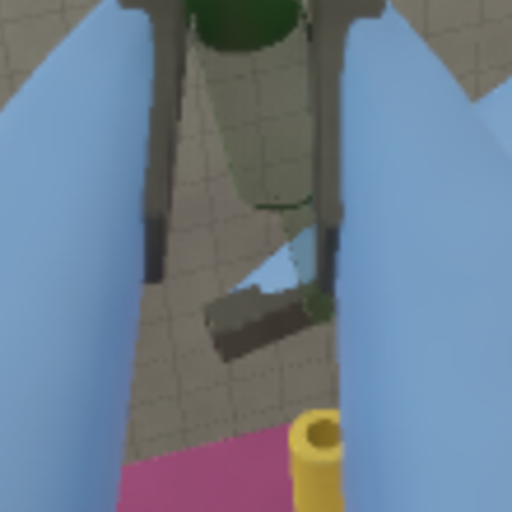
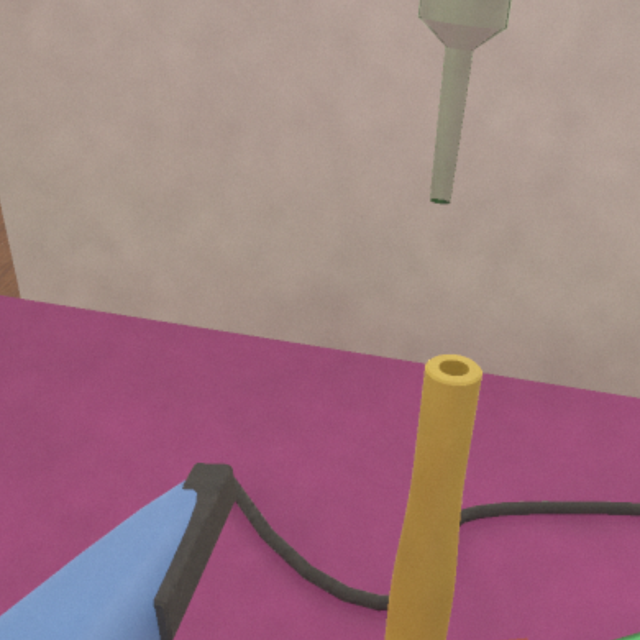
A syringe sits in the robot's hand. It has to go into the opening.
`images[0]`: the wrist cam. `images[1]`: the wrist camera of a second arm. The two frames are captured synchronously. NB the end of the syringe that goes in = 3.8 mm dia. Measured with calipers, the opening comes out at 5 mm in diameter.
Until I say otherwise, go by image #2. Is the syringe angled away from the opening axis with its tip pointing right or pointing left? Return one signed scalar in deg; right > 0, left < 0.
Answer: -1
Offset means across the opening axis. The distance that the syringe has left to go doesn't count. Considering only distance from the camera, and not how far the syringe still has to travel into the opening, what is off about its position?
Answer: It is too far from the camera
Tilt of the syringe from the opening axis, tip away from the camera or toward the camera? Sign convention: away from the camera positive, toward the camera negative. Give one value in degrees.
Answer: -8
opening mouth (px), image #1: (324, 434)
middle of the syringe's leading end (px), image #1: (321, 317)
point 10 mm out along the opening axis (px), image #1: (321, 379)
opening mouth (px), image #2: (454, 367)
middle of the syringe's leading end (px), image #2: (439, 201)
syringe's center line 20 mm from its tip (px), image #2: (459, 45)
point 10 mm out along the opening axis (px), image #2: (462, 312)
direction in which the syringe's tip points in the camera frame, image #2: [-0.11, 0.84, 0.52]
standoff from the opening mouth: 26.2 mm
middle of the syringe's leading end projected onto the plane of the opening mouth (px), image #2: (421, 359)
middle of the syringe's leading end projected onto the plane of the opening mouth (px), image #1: (331, 468)
